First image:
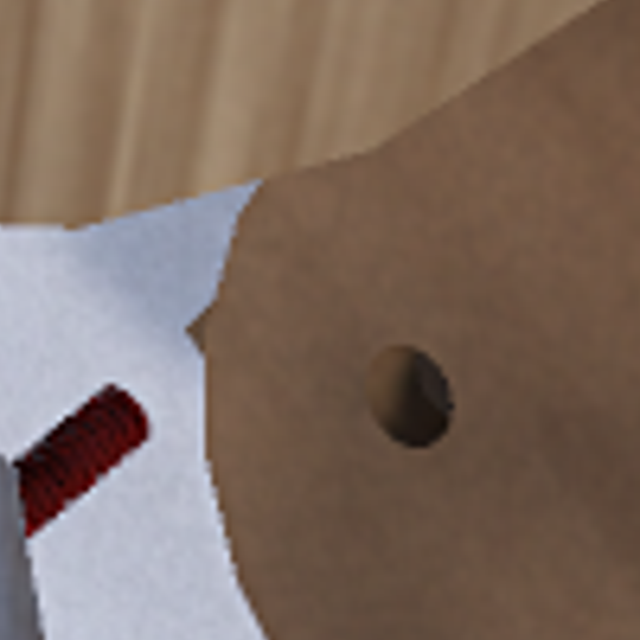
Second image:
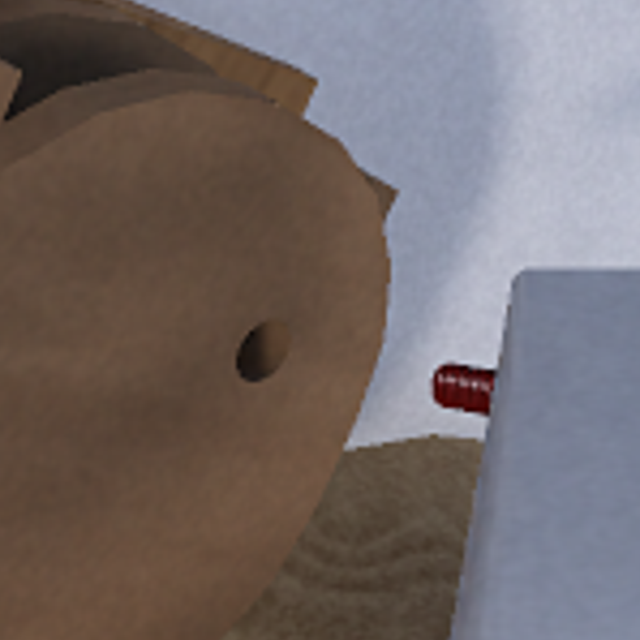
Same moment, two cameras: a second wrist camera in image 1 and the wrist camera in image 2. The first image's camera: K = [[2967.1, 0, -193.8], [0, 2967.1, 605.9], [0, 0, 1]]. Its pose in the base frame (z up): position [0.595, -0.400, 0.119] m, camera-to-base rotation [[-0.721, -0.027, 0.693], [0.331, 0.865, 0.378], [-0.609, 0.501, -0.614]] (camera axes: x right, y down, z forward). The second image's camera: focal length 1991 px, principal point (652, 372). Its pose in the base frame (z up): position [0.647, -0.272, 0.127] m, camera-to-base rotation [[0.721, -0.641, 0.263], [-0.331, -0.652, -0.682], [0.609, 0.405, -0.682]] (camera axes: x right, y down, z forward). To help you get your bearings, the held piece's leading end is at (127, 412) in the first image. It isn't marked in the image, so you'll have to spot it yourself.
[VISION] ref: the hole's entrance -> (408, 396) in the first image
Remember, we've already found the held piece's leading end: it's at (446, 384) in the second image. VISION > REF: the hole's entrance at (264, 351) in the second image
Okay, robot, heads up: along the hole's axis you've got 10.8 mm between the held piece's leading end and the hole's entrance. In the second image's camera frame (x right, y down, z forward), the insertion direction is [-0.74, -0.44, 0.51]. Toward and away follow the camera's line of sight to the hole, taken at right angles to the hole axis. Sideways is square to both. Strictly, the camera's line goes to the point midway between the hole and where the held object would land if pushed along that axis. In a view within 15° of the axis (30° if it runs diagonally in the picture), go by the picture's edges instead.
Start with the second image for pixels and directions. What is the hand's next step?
Tilt the held piece's tail end 14 degrees down in the image and 15 degrees away from the camera, pivoting on its tip. Shift the held piece 4.7 mm down in the image and 4.0 mm toward the camera. Then guide it straight in.
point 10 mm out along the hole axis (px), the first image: (255, 468)
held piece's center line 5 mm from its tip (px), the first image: (43, 482)
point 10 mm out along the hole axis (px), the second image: (365, 420)
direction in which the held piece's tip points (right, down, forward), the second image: [-0.73, -0.12, 0.67]
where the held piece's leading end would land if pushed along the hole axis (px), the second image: (337, 313)
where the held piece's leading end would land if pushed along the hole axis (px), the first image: (294, 339)
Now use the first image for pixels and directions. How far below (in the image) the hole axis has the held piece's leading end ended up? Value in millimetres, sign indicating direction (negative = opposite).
-4.2
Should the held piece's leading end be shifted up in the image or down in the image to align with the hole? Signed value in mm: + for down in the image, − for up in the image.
4.2
